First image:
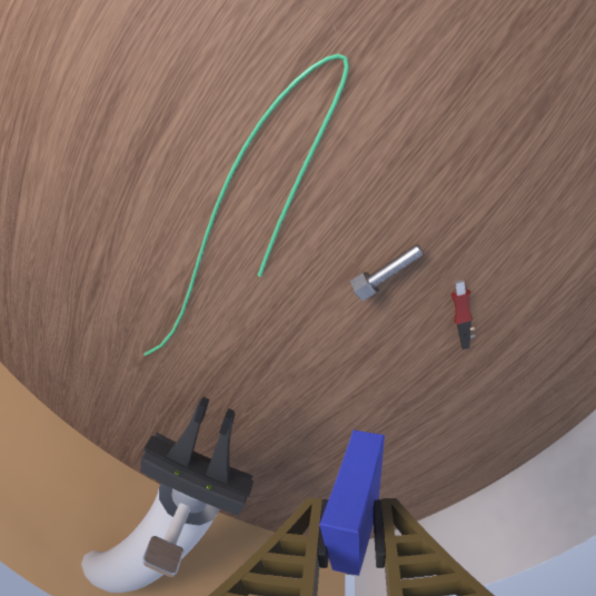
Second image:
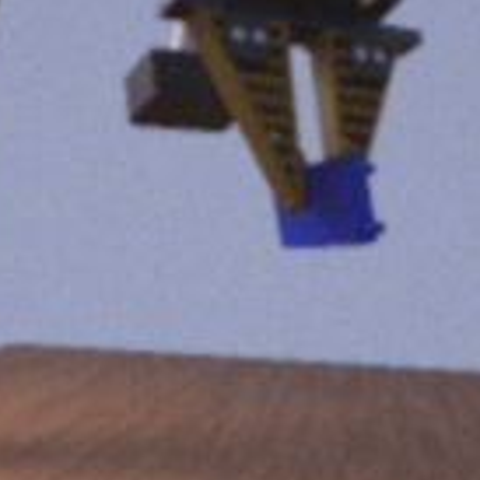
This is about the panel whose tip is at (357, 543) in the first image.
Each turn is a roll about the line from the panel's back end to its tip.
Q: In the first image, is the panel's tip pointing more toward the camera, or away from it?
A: away
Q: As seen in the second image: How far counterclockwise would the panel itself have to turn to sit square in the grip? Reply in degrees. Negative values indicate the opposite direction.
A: -13.9
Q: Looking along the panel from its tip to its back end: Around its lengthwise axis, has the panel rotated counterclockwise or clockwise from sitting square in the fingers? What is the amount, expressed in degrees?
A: counterclockwise, 13.9 degrees
